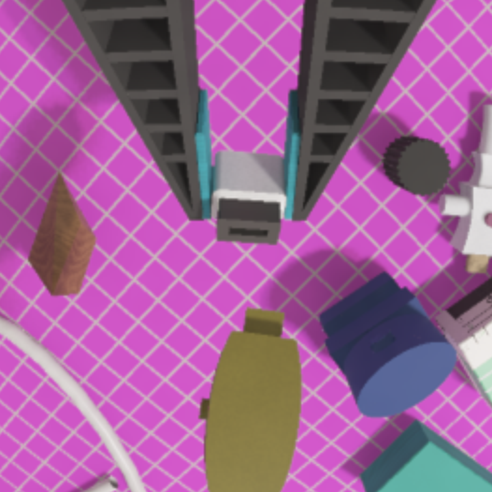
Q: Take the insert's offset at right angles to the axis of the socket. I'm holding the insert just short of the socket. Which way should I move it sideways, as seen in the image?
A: Left.
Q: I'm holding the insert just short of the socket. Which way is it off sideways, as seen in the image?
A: Right.
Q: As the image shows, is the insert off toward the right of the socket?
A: Yes
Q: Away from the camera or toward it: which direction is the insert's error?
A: Toward the camera.
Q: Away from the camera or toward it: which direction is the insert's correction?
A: Away from the camera.
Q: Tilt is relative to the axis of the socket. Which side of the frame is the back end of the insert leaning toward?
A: Left
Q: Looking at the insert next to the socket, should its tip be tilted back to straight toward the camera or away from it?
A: Its tip should be tilted back away from the camera.
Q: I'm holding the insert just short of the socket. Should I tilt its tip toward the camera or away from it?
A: Away from the camera.
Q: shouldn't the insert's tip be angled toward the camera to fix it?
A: no
